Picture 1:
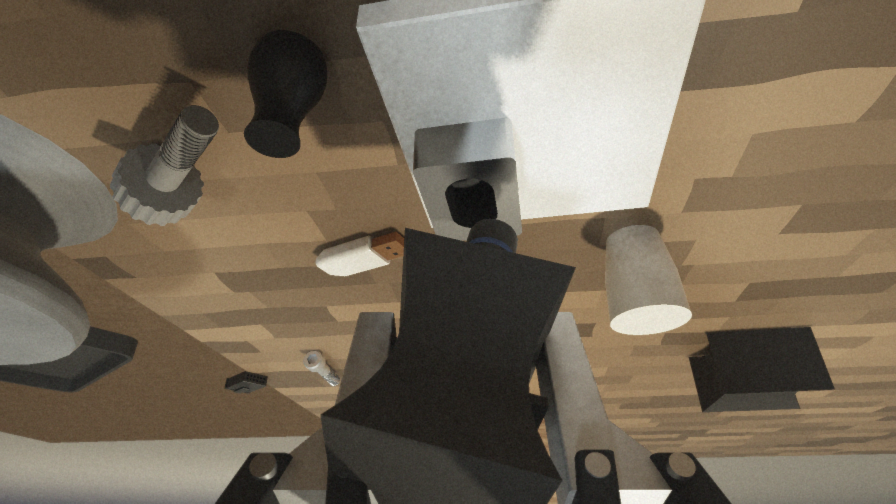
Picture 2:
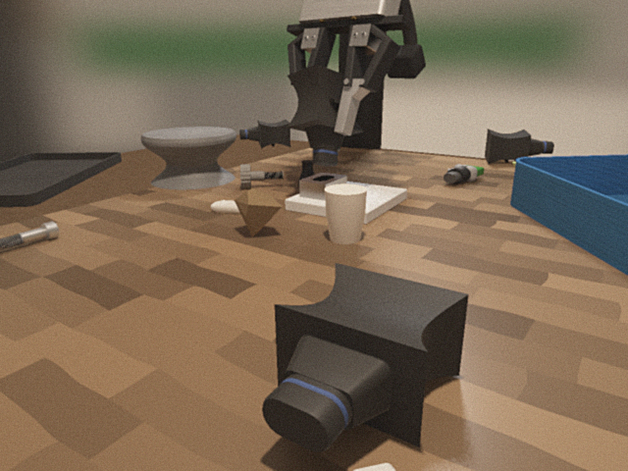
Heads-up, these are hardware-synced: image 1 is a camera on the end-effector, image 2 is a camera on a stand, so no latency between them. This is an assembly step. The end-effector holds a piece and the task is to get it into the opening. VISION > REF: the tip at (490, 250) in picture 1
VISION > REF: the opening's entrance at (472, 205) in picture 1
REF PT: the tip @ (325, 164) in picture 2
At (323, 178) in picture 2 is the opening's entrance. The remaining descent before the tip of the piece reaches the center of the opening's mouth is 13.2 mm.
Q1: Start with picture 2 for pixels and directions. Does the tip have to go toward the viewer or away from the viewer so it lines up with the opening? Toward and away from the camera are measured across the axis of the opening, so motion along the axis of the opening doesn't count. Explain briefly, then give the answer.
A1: Picture 2: tip at (325, 164), opening at (323, 178)
Picture 1: tip at (490, 250), opening at (472, 205)
Let g be the gap along the axis, d the offset away from picture 2's camera, and s the offset to the right in picture 2
s ≈ 1.4 mm
In picture 2 it looks 11.5 mm out along the axis: 0.97 g + 0.23 d = 11.5
In picture 1 it looks 13.1 mm out along the axis: 0.81 g - 0.46 d - 0.35 s = 13.1
Solving: g = 13.3 mm, d = -6.1 mm
=> Away

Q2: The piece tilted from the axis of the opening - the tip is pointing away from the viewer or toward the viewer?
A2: Toward

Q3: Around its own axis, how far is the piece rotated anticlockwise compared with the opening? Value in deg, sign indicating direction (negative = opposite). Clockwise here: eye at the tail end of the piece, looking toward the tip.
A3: -14

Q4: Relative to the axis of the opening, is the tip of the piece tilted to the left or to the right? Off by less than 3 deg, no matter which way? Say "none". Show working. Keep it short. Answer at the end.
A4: Tip at (325, 164)
50 mm back along its center line: (325, 105)
If it were straight, that would be at (325, 103)
The difference has a component of 0.7 px to the right
At about 1.2 px/mm, that's 0.7 / 1.2 = 0.6 mm
Its tail end leans asin(0.6 / 50) = 1° that way, so its tip points to the left
=> none

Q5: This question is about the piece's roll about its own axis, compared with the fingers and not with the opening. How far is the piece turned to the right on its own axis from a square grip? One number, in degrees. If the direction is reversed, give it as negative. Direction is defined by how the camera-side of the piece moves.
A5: -6

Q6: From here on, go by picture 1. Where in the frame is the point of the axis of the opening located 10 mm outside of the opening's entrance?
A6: (473, 233)

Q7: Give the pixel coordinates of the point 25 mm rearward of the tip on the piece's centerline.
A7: (474, 316)

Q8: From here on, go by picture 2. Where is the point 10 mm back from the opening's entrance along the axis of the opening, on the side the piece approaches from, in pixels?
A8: (323, 166)

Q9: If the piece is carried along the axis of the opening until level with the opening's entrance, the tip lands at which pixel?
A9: (325, 179)

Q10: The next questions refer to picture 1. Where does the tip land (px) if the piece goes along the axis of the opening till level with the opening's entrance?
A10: (488, 212)
